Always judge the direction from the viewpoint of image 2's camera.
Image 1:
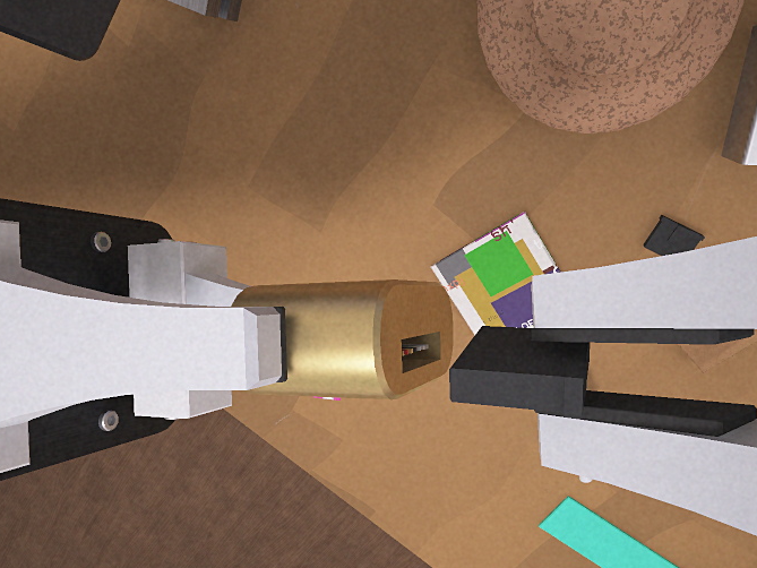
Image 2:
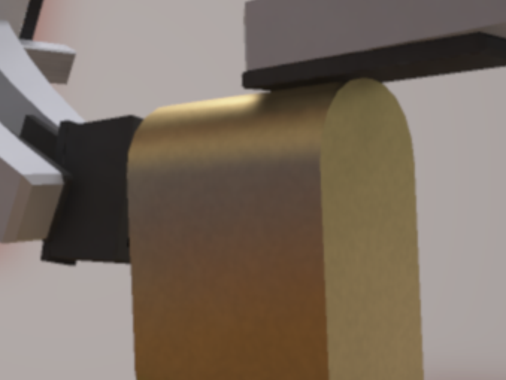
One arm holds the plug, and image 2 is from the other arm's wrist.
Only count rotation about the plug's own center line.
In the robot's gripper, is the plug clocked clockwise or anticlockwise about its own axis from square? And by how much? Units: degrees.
13 deg clockwise

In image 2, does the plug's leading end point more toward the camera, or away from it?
Toward

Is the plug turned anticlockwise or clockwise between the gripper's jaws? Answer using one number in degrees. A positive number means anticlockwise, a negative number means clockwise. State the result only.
-13
